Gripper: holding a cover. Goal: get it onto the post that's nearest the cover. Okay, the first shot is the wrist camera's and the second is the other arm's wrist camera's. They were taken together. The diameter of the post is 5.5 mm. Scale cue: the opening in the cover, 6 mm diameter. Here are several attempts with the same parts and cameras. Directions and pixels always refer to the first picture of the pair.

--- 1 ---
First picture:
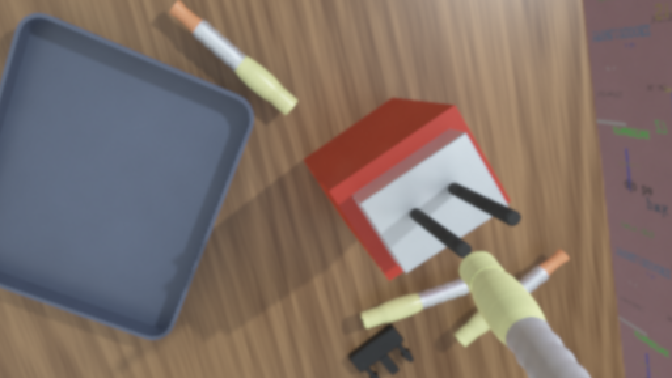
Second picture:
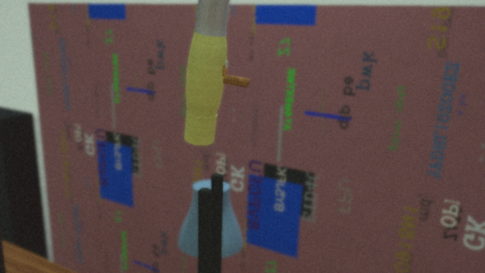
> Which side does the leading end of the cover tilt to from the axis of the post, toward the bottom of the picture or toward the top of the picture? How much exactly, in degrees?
10° up

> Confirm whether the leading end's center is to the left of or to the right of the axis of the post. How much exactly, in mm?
3.2 mm left

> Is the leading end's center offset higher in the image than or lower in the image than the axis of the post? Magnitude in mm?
0.1 mm higher

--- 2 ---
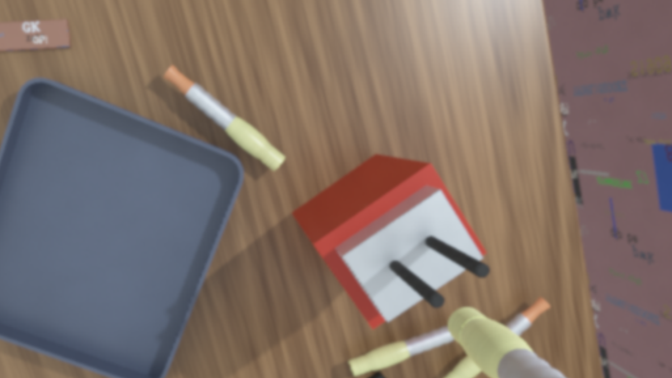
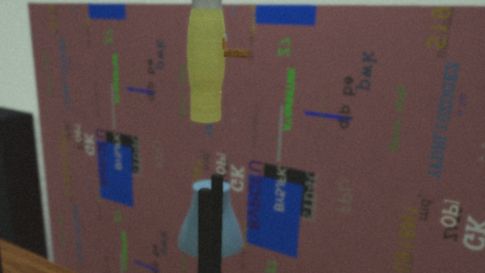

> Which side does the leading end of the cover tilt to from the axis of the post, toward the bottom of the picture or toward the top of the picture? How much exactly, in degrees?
0°

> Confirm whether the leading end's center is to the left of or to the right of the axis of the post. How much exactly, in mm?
0.0 mm

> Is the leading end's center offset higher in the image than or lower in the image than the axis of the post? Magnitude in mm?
0.0 mm
